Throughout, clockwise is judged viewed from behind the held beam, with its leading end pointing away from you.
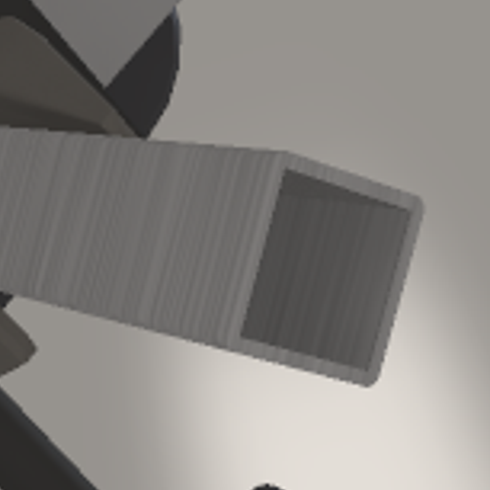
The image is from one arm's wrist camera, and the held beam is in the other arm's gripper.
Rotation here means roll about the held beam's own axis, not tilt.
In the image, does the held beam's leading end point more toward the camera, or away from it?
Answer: toward
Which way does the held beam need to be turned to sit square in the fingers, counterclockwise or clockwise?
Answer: counterclockwise
